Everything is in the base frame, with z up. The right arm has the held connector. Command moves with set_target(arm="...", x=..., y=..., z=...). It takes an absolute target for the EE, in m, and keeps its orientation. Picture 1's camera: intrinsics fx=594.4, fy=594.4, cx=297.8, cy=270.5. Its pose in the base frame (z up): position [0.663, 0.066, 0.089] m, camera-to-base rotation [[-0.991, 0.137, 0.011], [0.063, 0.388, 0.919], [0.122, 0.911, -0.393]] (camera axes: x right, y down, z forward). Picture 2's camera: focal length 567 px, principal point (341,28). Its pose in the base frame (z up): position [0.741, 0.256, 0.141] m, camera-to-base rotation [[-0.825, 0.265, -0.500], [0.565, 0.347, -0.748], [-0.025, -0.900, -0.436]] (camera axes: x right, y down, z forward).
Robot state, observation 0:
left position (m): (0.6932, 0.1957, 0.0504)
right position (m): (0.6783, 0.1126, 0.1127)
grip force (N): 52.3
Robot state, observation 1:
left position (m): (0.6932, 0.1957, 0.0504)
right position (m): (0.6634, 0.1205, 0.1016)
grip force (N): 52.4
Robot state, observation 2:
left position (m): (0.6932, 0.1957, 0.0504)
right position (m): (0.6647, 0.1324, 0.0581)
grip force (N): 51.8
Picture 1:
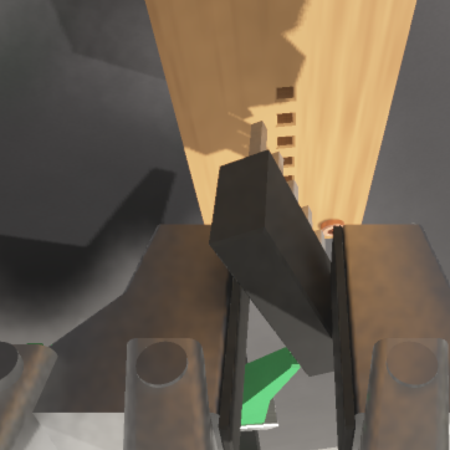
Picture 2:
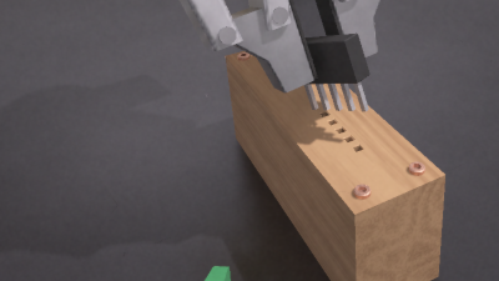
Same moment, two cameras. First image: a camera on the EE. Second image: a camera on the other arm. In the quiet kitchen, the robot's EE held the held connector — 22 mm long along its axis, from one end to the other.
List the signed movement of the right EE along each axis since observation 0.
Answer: (-0.0136, 0.0198, -0.0546)
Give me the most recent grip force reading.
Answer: 51.8 N
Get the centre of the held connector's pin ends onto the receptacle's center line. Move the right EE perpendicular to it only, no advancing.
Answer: set_target(arm="right", x=0.6647, y=0.1327, z=0.0581)
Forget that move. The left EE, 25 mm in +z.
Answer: set_target(arm="left", x=0.6932, y=0.1957, z=0.0754)
